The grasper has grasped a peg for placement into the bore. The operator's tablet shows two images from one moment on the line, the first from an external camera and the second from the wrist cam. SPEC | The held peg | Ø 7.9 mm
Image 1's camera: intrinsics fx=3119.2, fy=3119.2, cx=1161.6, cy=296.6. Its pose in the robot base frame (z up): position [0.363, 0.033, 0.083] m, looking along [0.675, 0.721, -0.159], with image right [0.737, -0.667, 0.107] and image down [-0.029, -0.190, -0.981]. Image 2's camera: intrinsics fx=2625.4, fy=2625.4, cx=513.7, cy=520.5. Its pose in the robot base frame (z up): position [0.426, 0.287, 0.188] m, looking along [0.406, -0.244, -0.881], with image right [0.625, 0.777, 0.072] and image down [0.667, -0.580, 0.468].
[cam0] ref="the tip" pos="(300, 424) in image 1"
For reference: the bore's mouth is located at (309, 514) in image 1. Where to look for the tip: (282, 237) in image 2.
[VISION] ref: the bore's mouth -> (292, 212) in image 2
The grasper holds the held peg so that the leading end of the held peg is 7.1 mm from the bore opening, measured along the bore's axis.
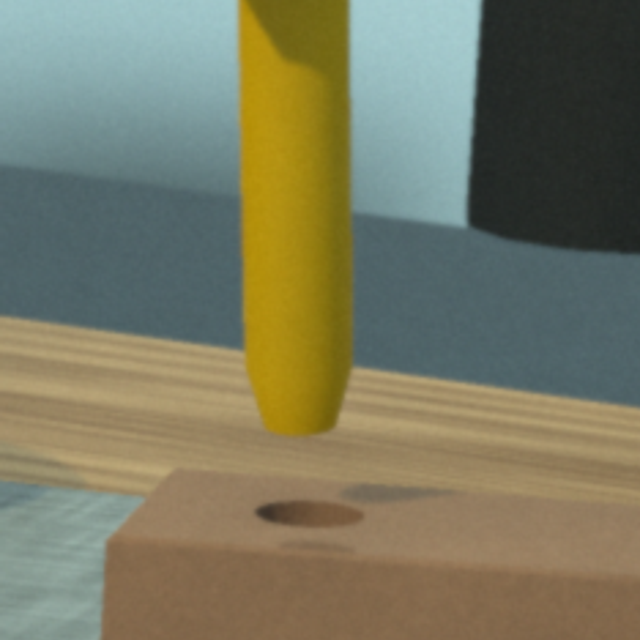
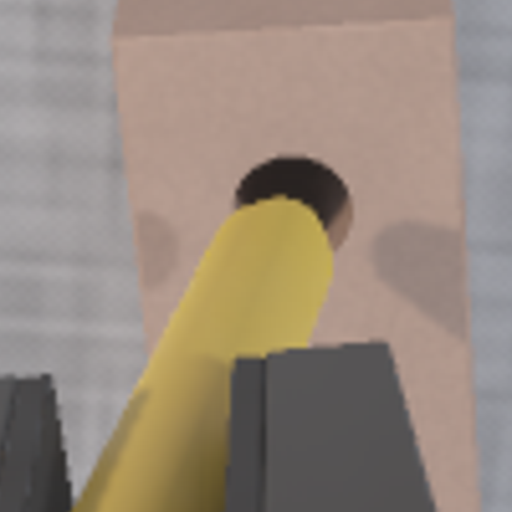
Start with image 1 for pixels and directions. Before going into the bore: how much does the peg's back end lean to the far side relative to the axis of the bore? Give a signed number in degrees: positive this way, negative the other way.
-7.4

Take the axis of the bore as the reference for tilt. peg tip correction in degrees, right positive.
-4.2

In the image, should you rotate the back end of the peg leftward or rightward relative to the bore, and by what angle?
Rightward, 4.2°

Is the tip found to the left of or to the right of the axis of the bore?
left

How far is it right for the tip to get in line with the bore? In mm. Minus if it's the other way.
+1.1
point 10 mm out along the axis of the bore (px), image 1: (318, 385)
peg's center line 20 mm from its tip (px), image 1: (296, 169)
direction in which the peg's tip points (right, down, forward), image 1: [-0.07, 0.95, 0.30]
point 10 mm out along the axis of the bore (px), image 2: (292, 269)
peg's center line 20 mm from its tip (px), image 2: (231, 351)
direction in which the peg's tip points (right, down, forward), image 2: [0.07, -0.43, 0.90]
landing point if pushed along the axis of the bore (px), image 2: (283, 198)
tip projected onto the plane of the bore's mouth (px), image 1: (294, 514)
